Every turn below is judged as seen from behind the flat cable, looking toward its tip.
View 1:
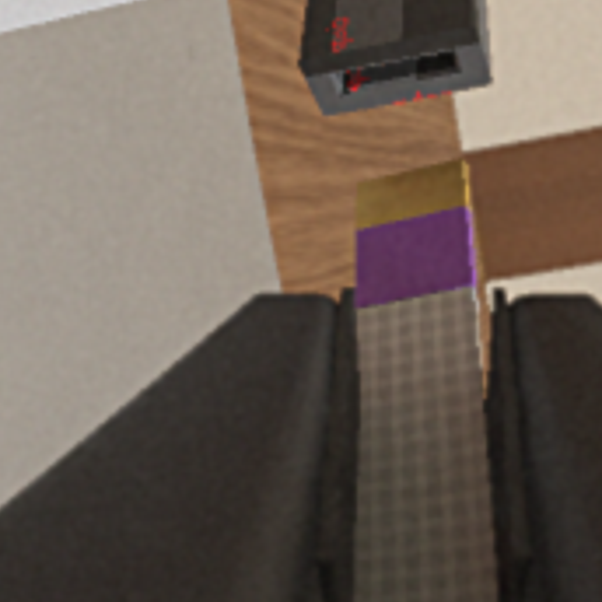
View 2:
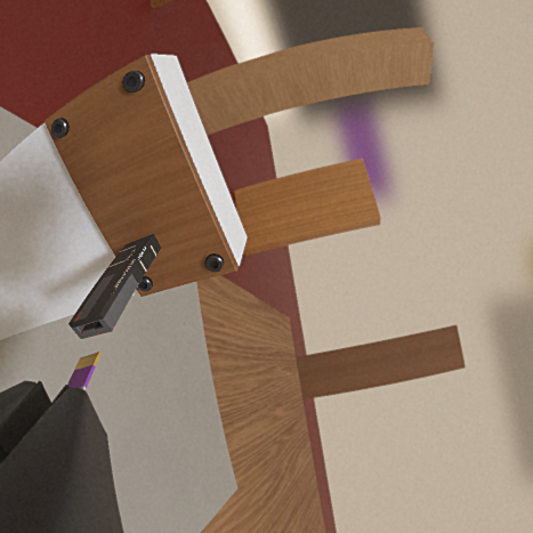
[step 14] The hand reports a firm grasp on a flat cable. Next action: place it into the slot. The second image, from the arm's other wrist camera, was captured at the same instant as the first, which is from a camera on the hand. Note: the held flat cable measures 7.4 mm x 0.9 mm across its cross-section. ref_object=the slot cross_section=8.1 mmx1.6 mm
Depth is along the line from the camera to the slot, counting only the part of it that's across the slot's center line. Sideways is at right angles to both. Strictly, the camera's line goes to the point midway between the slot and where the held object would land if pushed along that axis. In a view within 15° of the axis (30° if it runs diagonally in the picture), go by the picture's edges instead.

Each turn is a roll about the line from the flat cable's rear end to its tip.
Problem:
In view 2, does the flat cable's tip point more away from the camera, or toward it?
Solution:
Away

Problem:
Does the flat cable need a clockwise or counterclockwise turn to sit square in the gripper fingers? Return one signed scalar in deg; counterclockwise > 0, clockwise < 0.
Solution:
-18
